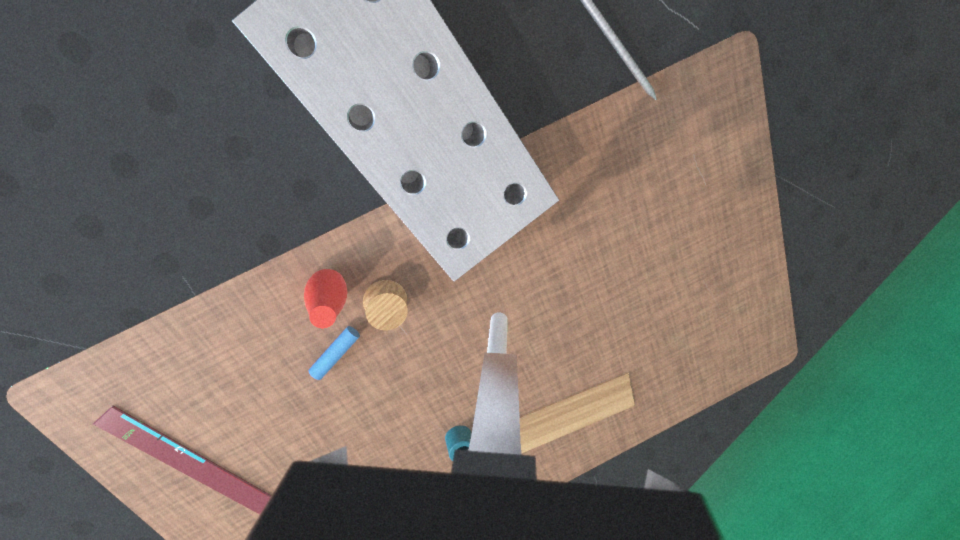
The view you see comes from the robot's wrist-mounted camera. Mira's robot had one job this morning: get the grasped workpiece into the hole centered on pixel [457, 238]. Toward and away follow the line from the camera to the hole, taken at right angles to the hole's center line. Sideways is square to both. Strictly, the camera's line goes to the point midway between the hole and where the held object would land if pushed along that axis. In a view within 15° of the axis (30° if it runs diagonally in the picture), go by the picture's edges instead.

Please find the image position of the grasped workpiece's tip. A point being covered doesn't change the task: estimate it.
(499, 319)

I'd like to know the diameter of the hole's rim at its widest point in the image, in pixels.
21

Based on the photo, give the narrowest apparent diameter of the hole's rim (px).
20

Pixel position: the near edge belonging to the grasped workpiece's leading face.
(495, 313)

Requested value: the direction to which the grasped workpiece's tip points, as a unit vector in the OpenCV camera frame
[0.07, -0.34, 0.94]

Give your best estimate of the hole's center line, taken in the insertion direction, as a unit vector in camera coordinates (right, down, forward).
[-0.24, -0.36, 0.90]

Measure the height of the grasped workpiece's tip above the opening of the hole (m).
0.0246

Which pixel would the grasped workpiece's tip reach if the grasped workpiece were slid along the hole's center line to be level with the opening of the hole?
(486, 298)

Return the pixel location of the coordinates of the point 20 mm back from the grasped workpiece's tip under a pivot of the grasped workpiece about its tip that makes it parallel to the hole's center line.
(511, 339)

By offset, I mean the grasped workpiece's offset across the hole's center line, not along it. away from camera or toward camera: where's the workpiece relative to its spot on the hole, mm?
away from camera, 36.9 mm

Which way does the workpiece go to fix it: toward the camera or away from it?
Toward the camera, 36.9 mm.

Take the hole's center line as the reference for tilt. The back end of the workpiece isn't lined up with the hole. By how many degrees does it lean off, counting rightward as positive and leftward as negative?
-14°

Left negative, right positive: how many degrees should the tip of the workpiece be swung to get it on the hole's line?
-14°

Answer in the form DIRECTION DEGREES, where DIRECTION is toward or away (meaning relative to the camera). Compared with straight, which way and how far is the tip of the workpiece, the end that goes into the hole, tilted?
away 10

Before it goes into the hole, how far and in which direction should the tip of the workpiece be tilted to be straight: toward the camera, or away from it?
10° toward the camera

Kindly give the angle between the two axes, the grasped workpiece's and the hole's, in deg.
18
